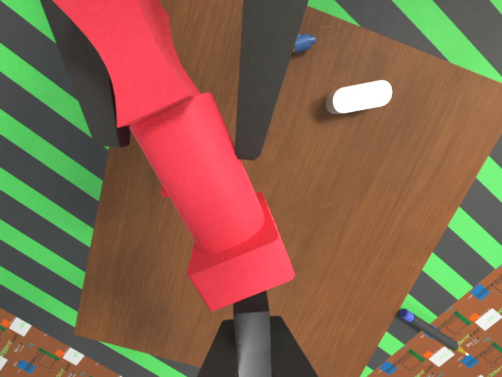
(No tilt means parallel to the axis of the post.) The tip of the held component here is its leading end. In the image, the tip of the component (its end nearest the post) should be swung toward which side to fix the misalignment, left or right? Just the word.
left
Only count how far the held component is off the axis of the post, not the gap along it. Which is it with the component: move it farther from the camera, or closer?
Move it farther from the camera, 5 mm.
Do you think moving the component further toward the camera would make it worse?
Yes
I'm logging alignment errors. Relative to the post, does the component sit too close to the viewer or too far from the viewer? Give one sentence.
It sits too close to the viewer.
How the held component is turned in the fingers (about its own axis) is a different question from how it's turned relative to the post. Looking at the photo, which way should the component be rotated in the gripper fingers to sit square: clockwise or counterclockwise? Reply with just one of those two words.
clockwise
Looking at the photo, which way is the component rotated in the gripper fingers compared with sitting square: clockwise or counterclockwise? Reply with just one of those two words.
counterclockwise
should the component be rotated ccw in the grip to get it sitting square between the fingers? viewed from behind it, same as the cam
no
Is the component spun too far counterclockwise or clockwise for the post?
Counterclockwise
